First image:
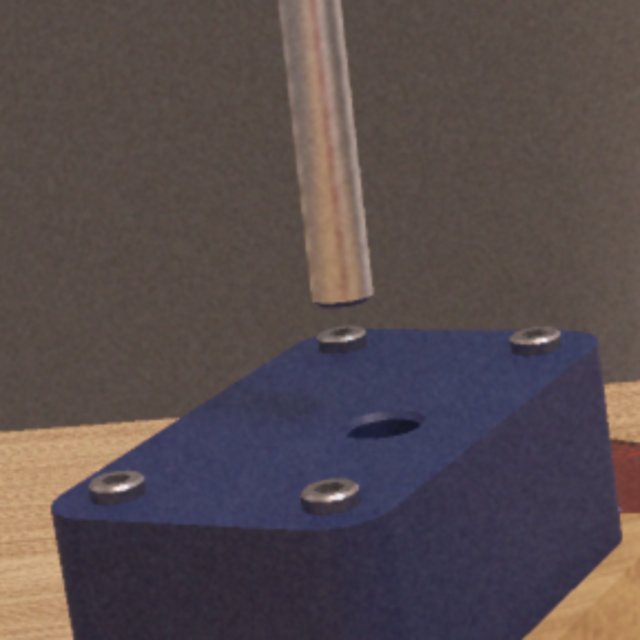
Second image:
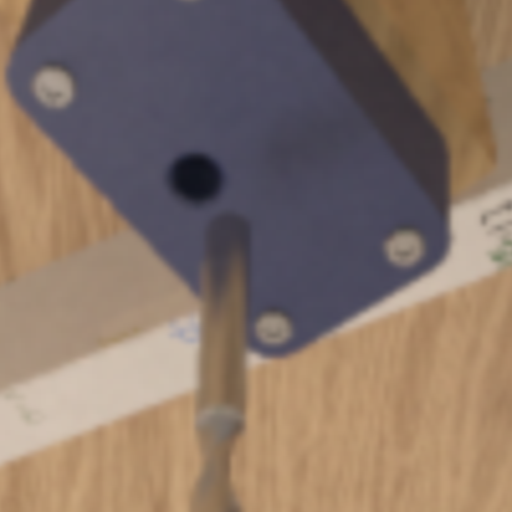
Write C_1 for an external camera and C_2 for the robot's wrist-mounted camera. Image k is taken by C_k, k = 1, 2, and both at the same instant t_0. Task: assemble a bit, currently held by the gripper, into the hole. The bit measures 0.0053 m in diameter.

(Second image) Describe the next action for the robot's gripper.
Tilt the bit's tail end 3° left and 3° towards the camera, pivoting on its leading end. Shift the bit 4.6 mm left and 0.9 mm away from the camera. Then slide it straight in.
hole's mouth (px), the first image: [383, 424]
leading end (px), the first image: [343, 302]
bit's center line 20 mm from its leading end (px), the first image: [316, 70]
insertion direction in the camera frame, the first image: [0.15, 0.96, 0.22]
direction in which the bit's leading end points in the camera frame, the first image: [0.12, 0.98, 0.16]
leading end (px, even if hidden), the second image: [228, 229]
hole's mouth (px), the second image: [196, 180]
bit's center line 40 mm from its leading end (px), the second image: [217, 487]
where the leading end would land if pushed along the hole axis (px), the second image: [235, 180]
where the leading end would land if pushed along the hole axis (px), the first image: [359, 413]
